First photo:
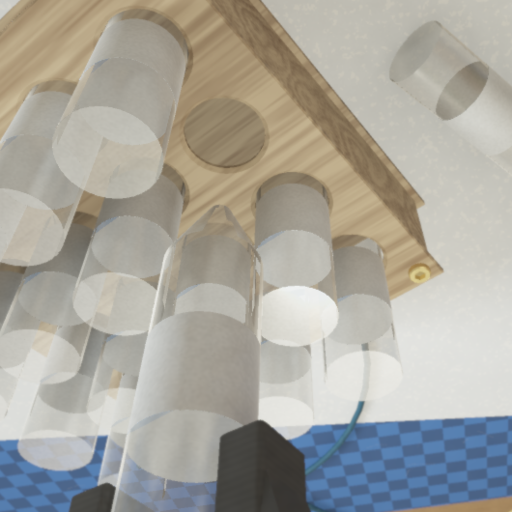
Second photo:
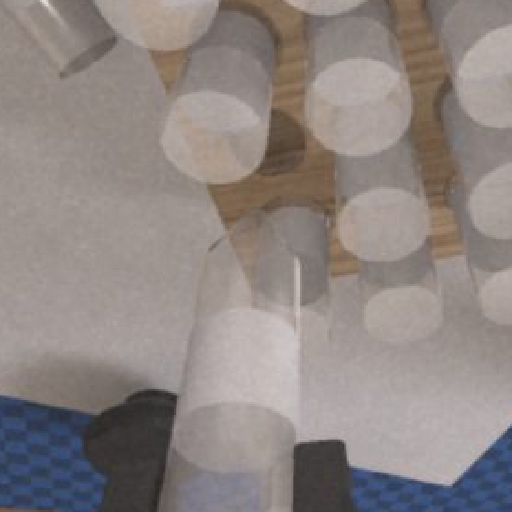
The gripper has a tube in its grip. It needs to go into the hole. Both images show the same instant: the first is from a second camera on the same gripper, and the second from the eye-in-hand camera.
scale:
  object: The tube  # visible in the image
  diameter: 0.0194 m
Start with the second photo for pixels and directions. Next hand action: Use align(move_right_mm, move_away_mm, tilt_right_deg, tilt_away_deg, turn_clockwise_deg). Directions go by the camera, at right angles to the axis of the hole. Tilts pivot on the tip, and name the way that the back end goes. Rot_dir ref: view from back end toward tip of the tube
align(0.8, 0.5, -1, 0, 0)
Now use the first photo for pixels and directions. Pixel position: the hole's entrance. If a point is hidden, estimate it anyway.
x=224, y=136
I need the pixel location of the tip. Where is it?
x=220, y=213
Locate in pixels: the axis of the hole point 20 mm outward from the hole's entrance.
x=219, y=182
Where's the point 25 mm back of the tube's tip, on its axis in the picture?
x=210, y=296
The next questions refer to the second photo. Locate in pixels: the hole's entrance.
x=268, y=145
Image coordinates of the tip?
x=256, y=216
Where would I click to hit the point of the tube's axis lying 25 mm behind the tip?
x=249, y=295
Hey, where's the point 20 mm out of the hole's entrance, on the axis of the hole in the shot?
x=263, y=190
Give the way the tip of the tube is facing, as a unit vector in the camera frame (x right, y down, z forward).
[-0.06, -0.65, 0.76]
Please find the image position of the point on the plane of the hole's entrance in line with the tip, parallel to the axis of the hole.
x=265, y=143
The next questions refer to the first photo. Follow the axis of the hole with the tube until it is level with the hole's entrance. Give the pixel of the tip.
x=228, y=137
